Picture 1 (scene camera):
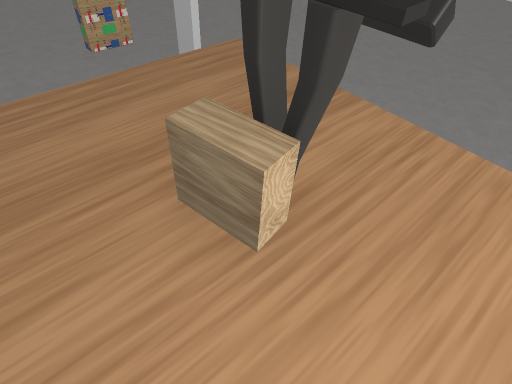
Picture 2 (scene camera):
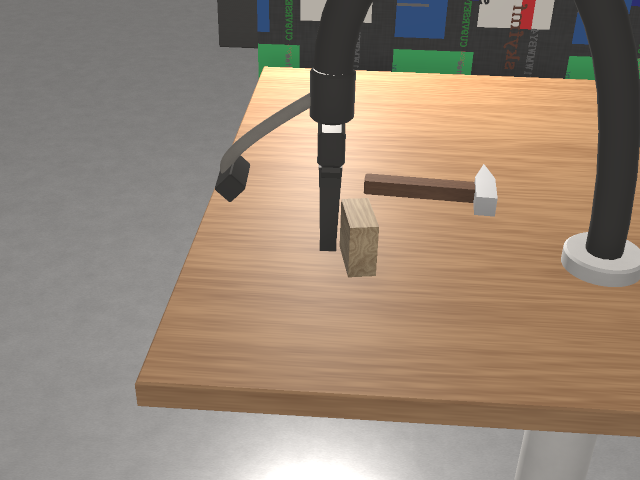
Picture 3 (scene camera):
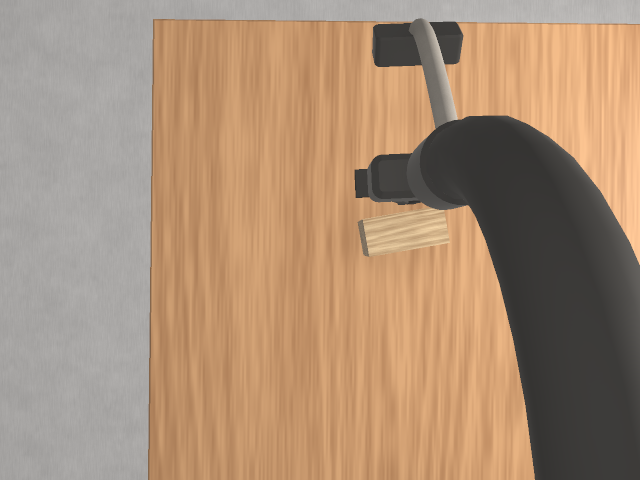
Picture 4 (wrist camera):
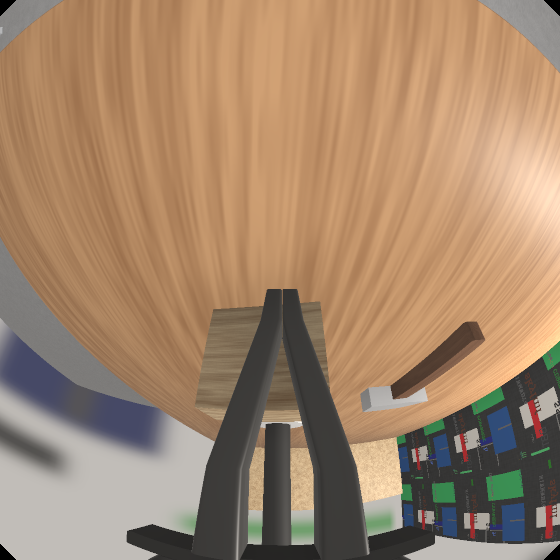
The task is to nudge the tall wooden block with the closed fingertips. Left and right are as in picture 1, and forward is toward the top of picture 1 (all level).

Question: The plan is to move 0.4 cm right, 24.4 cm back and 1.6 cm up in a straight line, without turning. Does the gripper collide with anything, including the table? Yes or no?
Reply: Yes
